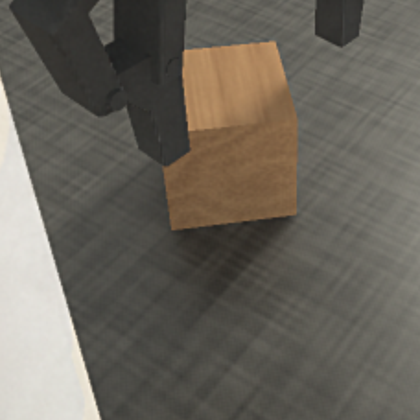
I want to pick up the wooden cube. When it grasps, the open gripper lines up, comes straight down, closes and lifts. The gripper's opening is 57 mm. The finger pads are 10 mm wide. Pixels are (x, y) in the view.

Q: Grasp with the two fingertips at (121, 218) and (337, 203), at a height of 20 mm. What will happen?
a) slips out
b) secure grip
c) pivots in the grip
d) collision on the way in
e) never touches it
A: e
